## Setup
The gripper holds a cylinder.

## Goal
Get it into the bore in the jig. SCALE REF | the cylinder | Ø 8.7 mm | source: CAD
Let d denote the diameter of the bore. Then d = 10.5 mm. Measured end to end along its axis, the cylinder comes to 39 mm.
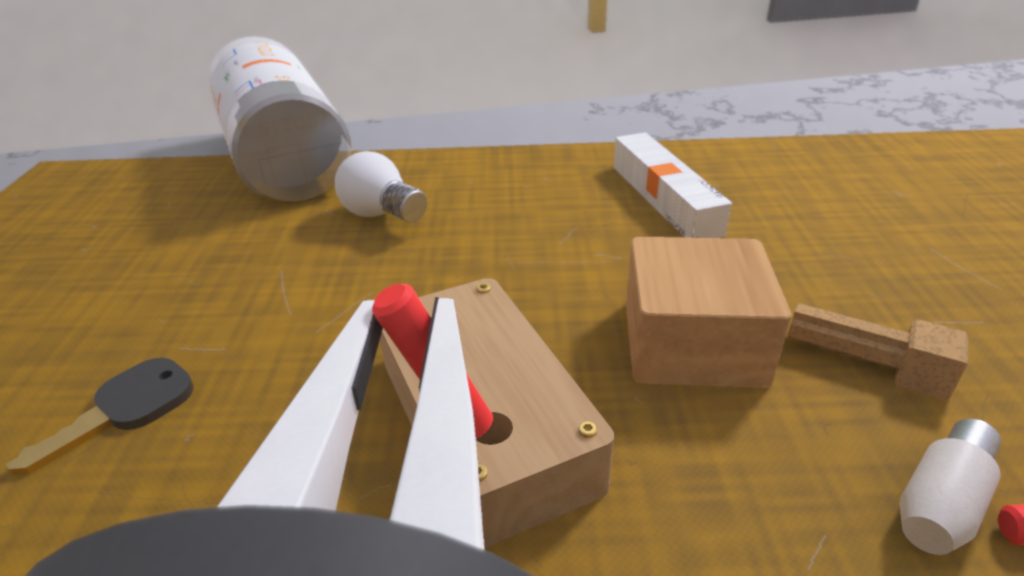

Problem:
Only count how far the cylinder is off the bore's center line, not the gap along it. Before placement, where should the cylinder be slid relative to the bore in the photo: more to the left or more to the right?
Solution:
It should be slid more to the right.
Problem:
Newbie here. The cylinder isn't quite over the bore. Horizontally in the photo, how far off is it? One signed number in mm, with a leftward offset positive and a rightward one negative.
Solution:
+3 mm
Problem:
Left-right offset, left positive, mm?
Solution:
3 mm
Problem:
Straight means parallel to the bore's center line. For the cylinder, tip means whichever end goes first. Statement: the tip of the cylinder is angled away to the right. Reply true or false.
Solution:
true
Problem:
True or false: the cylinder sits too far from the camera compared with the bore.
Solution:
False
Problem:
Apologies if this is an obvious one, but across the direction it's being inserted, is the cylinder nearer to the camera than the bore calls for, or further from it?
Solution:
nearer
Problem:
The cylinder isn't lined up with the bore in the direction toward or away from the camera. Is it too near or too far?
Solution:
Too near
